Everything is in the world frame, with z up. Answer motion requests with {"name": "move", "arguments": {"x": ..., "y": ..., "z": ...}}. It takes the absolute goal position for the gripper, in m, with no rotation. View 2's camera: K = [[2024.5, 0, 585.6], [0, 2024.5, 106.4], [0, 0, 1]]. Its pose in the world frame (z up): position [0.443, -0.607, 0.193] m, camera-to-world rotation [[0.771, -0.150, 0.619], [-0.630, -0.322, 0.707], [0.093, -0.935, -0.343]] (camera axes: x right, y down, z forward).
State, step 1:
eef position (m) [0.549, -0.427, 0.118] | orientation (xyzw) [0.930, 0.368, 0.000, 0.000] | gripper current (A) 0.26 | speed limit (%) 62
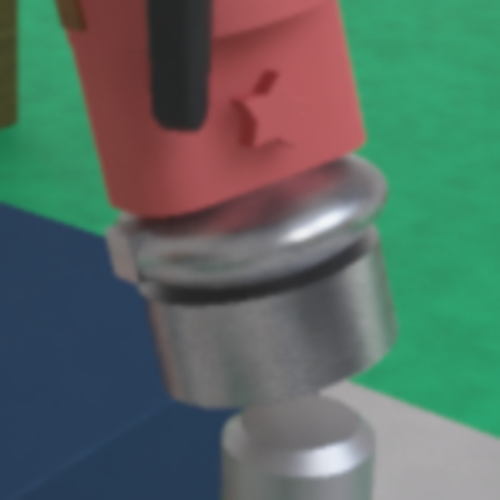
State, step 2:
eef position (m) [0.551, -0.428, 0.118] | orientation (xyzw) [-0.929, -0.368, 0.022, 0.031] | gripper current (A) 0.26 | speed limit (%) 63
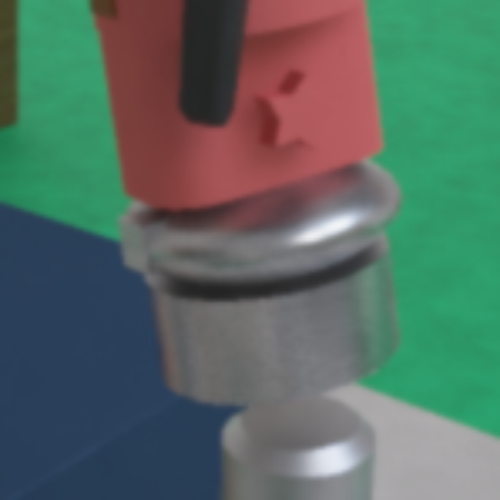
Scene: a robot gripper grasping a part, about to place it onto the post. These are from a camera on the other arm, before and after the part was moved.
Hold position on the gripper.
{"name": "move", "arguments": {"x": 0.551, "y": -0.428, "z": 0.118}}

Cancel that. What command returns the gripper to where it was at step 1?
{"name": "move", "arguments": {"x": 0.549, "y": -0.427, "z": 0.118}}
